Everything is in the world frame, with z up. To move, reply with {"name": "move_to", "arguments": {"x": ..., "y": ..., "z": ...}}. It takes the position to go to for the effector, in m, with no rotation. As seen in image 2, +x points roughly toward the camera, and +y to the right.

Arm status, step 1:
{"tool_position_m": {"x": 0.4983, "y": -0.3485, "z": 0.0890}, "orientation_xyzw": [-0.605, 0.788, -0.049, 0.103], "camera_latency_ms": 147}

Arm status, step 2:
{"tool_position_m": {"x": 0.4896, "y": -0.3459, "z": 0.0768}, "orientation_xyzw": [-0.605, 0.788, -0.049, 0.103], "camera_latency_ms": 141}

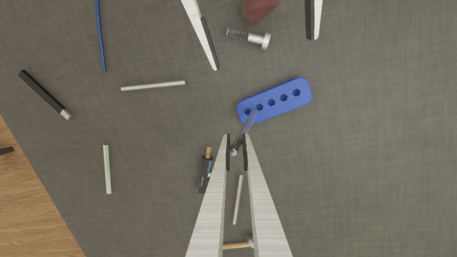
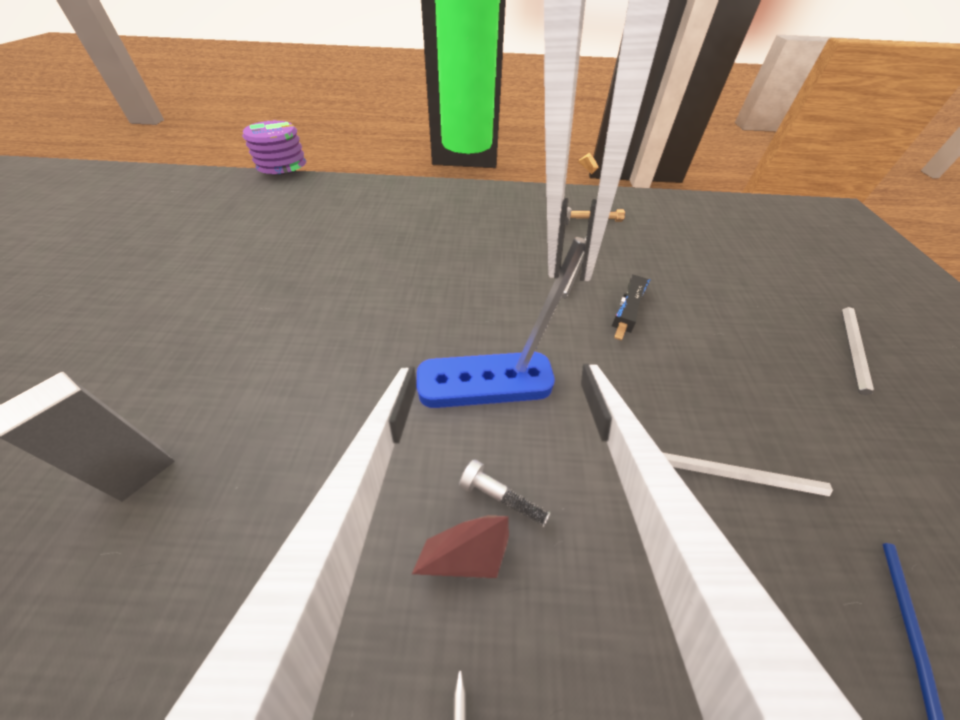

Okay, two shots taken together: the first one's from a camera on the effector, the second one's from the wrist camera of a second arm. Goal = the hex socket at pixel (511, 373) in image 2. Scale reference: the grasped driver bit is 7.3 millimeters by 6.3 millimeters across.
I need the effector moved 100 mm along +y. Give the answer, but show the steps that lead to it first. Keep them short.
Now at {"x": 0.4896, "y": -0.3459, "z": 0.0768}
Move by {"x": 0.0000, "y": 0.1000, "z": 0.0000}
x: 0.4896 + 0.0000 = 0.4896
y: -0.3459 + 0.1000 = -0.2459
z: 0.0768 + 0.0000 = 0.0768
=> {"name": "move_to", "arguments": {"x": 0.4896, "y": -0.2459, "z": 0.0768}}

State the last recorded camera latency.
141 ms

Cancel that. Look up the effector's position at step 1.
{"x": 0.4983, "y": -0.3485, "z": 0.0890}
